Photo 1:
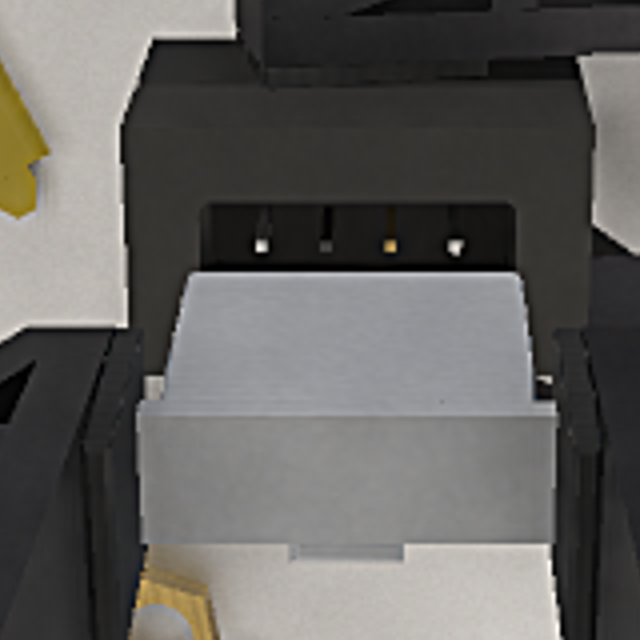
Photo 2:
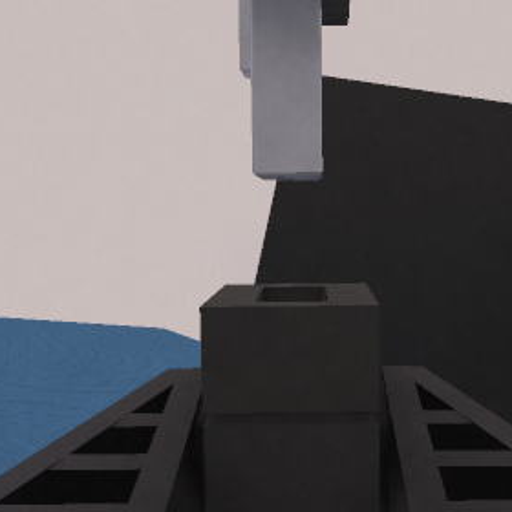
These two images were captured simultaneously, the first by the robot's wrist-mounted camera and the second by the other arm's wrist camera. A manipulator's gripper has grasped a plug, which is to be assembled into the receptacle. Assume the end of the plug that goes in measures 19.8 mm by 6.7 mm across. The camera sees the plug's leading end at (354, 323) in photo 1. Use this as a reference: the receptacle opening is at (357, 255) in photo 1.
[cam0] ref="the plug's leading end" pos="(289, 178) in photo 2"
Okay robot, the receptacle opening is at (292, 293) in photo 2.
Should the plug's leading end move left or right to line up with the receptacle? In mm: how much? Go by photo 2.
0 mm
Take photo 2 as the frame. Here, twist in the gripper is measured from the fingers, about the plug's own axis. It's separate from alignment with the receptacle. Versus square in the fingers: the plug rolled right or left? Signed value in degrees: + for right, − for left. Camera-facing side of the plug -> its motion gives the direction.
0
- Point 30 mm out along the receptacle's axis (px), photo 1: (348, 442)
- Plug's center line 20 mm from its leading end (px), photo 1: (348, 459)
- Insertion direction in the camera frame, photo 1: [0.02, -0.43, 0.90]
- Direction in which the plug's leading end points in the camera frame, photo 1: [0.02, -0.43, 0.90]
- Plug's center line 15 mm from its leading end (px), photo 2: (287, 26)
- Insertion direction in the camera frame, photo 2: [0.01, 0.98, 0.21]
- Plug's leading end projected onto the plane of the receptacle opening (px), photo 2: (291, 293)
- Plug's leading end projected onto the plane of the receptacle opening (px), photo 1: (357, 257)
